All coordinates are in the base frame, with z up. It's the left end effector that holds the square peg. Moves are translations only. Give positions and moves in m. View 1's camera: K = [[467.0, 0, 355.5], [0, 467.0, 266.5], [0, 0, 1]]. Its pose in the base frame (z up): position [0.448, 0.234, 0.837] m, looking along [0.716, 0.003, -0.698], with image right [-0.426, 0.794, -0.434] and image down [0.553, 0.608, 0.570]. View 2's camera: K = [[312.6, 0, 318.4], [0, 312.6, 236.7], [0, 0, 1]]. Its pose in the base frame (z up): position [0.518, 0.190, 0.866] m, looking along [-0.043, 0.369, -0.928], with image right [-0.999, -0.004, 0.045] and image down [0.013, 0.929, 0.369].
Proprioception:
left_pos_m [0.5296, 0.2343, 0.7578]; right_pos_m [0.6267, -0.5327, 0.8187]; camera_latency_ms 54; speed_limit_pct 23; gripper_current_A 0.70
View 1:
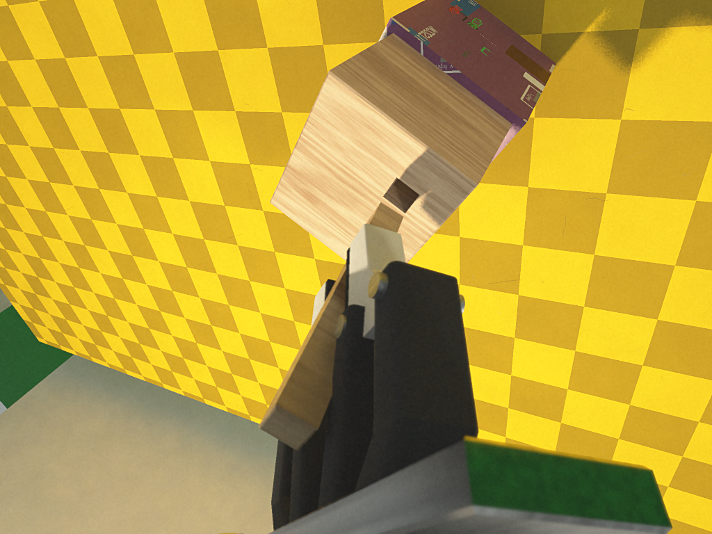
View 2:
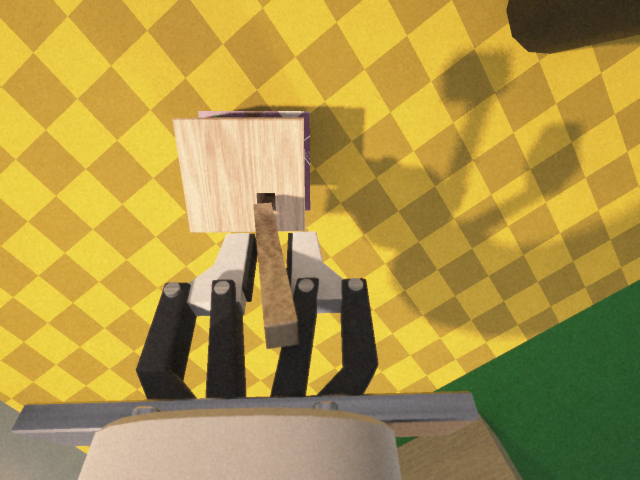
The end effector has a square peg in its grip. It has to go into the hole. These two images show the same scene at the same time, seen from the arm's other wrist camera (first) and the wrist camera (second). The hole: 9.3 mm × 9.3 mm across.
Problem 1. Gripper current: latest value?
0.70 A
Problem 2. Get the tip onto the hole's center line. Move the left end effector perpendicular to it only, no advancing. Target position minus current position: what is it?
[0.0000, -0.0006, 0.0000]
